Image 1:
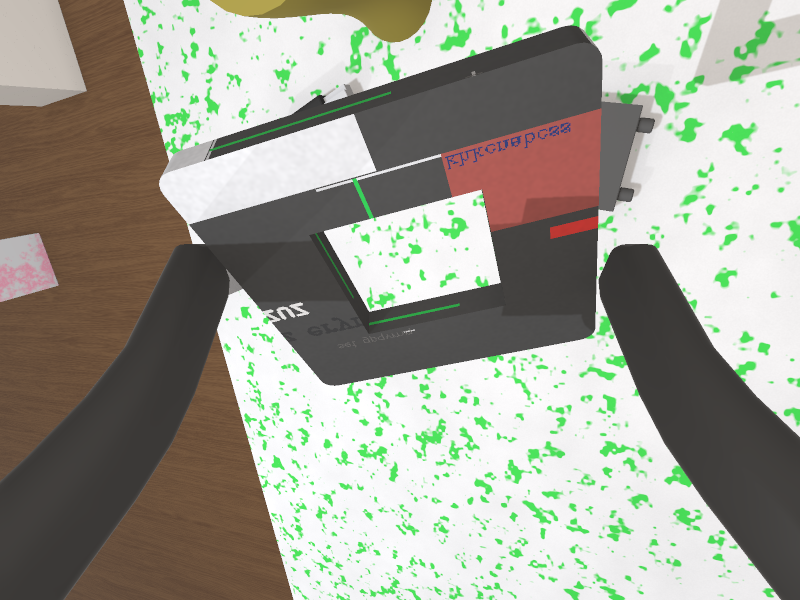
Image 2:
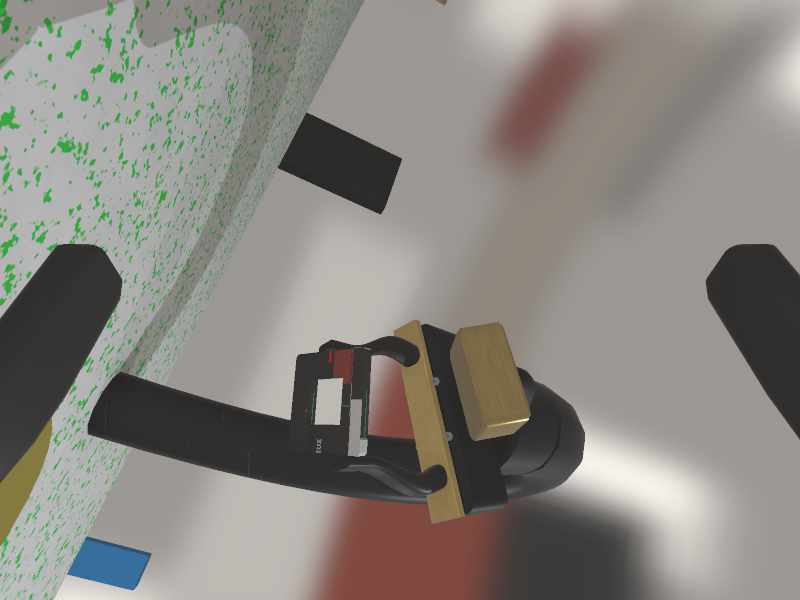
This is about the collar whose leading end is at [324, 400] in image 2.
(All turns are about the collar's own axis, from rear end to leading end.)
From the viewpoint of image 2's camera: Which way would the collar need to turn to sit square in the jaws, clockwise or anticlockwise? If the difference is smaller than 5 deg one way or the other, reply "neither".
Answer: anticlockwise
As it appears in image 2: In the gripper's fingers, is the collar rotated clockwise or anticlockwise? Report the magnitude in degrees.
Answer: 17 deg clockwise
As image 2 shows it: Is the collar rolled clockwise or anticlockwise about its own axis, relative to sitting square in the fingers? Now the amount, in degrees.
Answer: 17 deg clockwise
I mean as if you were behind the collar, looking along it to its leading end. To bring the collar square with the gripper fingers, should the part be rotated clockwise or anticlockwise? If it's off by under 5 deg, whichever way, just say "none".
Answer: clockwise
